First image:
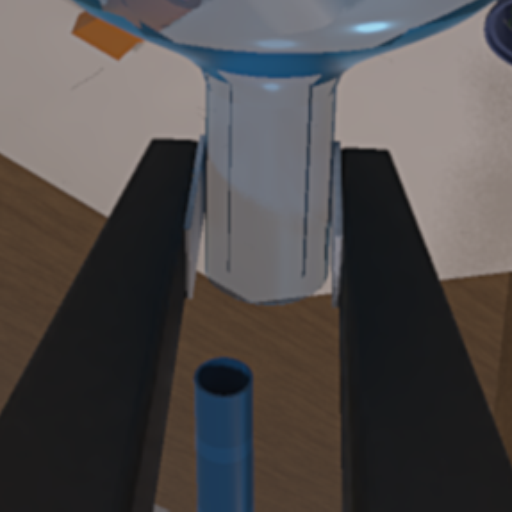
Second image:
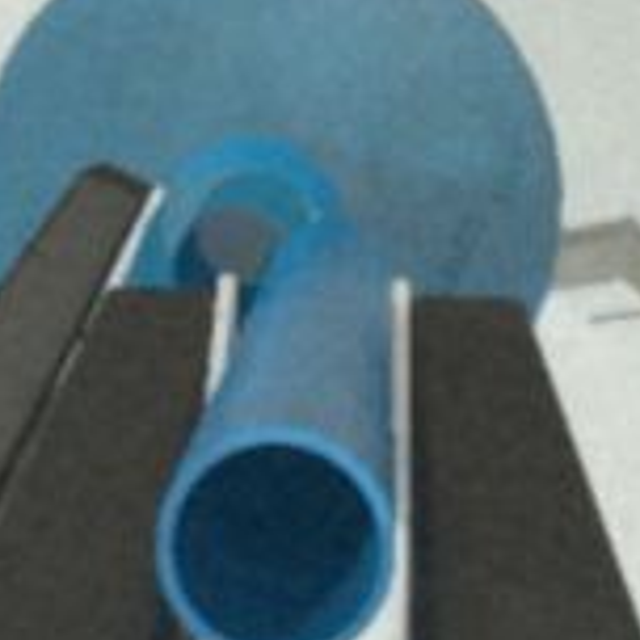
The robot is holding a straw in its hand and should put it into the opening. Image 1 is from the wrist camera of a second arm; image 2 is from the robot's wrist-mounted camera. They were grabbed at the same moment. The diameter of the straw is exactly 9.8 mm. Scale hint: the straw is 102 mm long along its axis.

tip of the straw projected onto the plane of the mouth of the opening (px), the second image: (336, 237)
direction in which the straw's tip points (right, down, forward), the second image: [0.09, 0.04, 1.00]
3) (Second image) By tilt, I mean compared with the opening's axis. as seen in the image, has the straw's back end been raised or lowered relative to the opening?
it's been raised.
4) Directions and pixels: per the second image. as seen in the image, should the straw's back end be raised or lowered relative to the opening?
it should be lowered.
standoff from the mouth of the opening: 25 mm
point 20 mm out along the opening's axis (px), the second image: (222, 307)
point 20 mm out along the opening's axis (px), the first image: (263, 379)
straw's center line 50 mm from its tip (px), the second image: (312, 368)
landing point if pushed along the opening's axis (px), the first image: (225, 242)
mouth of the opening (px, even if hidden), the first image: (266, 269)
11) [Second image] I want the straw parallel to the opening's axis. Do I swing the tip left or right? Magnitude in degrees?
0°
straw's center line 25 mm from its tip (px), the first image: (225, 494)
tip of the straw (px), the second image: (330, 280)
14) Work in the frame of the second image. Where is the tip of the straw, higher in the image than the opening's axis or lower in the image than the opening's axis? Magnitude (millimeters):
higher, 3 mm
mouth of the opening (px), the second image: (236, 271)
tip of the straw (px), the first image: (223, 377)
